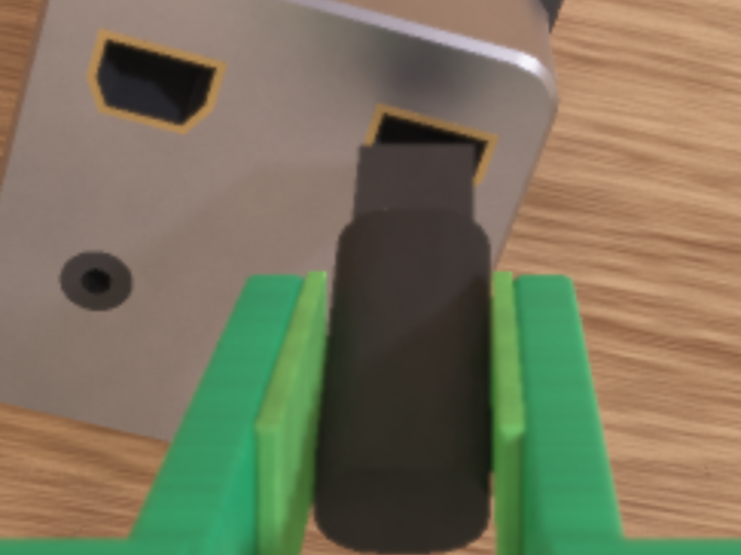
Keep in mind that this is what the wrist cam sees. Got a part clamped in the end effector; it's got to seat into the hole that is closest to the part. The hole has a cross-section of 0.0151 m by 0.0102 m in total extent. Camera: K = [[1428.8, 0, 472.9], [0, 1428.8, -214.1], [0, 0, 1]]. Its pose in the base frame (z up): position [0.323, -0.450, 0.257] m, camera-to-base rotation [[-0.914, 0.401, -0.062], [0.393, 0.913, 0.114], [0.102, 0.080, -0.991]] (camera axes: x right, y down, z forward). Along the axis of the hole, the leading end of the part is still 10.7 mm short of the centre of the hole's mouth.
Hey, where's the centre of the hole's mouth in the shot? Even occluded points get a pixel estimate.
[425, 157]

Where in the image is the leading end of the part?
[417, 172]

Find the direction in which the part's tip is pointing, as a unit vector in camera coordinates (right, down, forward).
[0.00, -0.49, 0.87]

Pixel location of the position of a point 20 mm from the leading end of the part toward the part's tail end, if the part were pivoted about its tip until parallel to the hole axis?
[414, 273]

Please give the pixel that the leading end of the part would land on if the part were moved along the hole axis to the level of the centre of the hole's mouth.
[419, 126]

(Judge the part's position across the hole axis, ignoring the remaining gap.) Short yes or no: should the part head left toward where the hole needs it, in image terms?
No

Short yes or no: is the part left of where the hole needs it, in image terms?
Yes

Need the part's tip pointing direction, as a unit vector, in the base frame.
[-0.25, -0.34, -0.90]

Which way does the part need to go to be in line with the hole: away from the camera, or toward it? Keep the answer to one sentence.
It needs to go away from the camera.

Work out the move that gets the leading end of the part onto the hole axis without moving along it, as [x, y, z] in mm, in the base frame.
[1.0, 4.7, -1.2]

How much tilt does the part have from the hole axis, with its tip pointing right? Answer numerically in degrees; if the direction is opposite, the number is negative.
0.8

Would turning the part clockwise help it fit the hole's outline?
Yes.

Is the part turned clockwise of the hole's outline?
No.

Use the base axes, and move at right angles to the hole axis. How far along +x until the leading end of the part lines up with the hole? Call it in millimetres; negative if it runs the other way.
1.0

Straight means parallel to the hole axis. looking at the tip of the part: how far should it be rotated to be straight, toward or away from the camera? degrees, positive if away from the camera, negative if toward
+9.6°

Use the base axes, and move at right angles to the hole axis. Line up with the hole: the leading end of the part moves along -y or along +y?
+y
